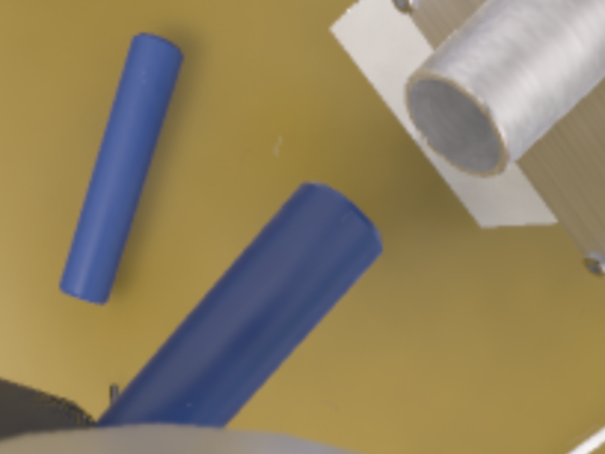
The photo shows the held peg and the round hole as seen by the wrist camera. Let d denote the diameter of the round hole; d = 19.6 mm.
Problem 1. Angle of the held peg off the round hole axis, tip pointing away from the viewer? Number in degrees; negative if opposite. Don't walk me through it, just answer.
-2
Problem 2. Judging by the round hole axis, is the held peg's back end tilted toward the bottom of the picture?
yes
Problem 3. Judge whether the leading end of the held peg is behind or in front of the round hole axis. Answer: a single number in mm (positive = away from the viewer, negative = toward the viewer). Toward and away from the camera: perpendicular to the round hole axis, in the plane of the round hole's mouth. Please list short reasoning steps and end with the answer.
Tip at [345, 213], round hole at [452, 127]
Gap along the axis ≈ 23.1 mm
Pushed straight in, it lands at [449, 114]
Its miss has a component of 6.5 px toward the viewer
Scale that way ≈ 3.08 px/mm
Offset = 6.5 / 3.08 = 2.1 mm
=> -2.1
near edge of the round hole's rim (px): [476, 105]
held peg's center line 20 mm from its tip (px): [266, 303]
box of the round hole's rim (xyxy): [409, 79, 499, 172]
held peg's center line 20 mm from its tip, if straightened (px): [259, 296]
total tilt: 6°
